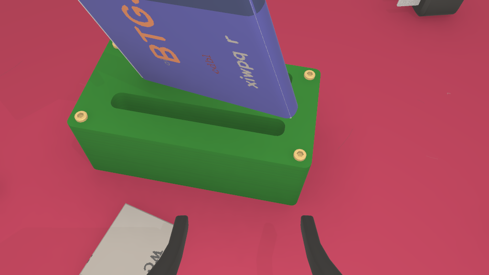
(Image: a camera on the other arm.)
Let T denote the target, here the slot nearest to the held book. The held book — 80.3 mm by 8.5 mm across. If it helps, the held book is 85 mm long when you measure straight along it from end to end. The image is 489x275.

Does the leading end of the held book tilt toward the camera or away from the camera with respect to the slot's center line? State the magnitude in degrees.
away, 1°
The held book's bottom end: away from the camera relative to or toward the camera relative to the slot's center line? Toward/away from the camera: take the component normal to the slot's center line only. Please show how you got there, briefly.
Leading end at (213, 90), slot at (197, 113)
Gap along the axis ≈ 11.0 mm
Pushed straight in, it lands at (214, 105)
Its miss has a component of 7.1 px away from the camera
Scale that way ≈ 1.74 px/mm
Offset = 7.1 / 1.74 = 4.1 mm
Answer: away
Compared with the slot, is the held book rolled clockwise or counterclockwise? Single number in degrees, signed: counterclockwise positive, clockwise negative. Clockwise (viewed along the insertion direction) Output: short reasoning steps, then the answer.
Across its leading end, its midline runs from (209, 96) to (217, 83)
Matched to the slot, that would run from (211, 96) to (215, 83)
So it's rolled about 17° clockwise
Answer: -17
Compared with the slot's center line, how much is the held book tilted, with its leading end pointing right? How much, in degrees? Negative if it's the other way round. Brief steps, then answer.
Leading end at (213, 90)
30 mm back along its center line: (186, 44)
If it were straight, that would be at (211, 39)
The difference has a component of 25.6 px left
At about 2.66 px/mm, that's 25.6 / 2.66 = 9.6 mm
Its back end leans asin(9.6 / 30) = 19° that way, so its leading end points right
Answer: 19
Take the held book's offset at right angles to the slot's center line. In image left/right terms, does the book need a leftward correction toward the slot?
Yes
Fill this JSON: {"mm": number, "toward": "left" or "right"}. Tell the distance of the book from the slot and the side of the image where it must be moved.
{"mm": 8.0, "toward": "left"}
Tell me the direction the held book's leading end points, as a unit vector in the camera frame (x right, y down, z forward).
[0.28, 0.47, 0.84]
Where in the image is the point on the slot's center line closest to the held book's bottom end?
(195, 98)
